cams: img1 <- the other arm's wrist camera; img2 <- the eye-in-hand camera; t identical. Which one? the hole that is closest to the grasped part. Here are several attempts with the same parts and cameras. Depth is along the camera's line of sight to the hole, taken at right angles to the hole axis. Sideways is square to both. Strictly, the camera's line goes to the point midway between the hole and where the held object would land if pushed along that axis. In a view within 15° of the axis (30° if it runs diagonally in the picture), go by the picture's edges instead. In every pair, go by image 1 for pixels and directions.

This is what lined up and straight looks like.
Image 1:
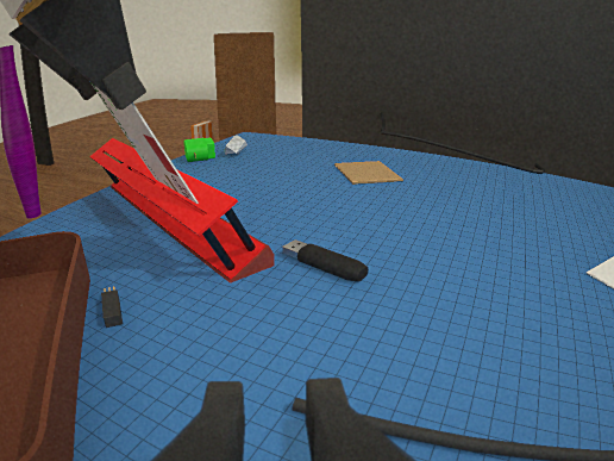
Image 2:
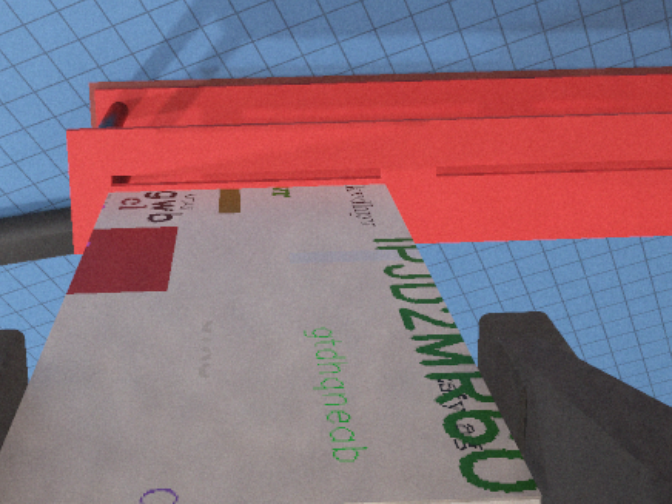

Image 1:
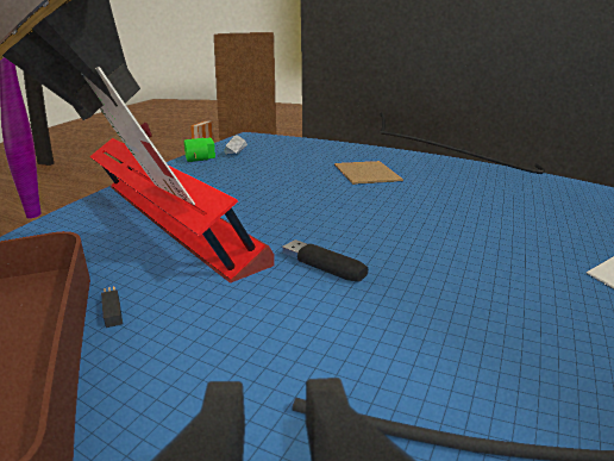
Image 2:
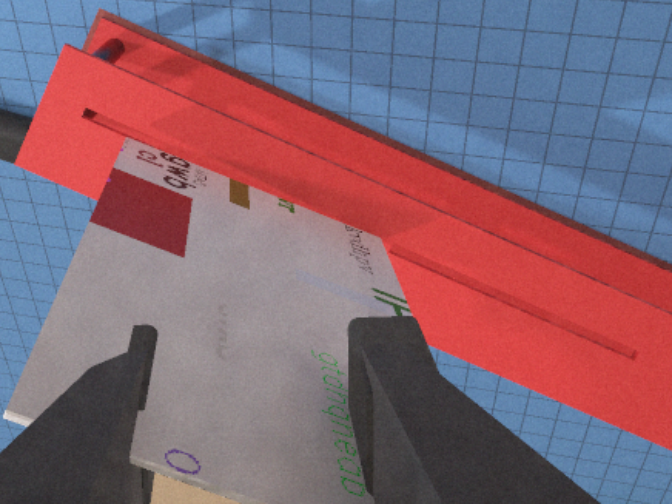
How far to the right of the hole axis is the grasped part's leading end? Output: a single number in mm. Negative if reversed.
-1.9

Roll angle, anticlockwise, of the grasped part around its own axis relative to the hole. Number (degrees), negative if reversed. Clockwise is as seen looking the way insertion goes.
1

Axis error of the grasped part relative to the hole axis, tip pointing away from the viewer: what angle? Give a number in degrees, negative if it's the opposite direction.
-2

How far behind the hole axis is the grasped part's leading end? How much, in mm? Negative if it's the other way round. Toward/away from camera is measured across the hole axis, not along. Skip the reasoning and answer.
8.8

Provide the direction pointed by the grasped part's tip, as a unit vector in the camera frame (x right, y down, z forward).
[0.42, 0.68, 0.60]

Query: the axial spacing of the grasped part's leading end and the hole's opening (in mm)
1.4 mm

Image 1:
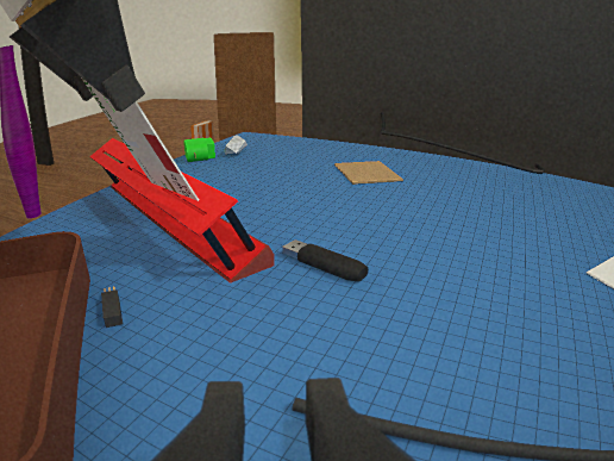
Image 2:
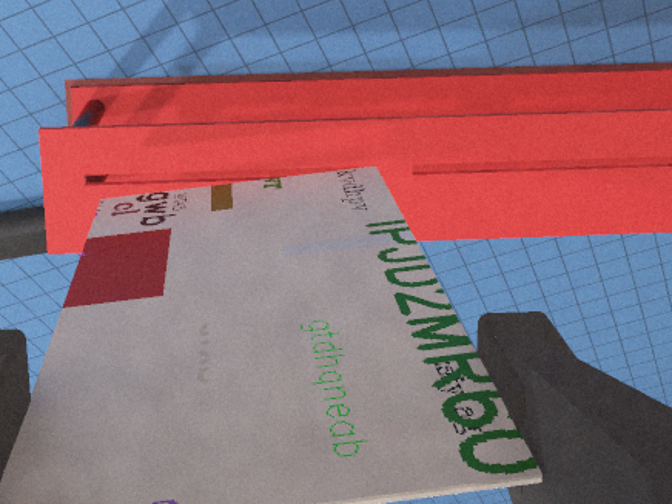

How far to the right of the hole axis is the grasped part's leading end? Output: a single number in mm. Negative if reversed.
-1.1

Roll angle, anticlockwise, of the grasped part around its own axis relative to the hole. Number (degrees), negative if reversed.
5

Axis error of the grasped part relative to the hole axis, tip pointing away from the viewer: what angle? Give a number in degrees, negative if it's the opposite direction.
-1

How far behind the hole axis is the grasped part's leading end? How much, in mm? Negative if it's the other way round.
3.3

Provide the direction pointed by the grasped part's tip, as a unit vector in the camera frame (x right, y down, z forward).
[0.38, 0.69, 0.62]

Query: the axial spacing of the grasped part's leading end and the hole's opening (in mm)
6.1 mm
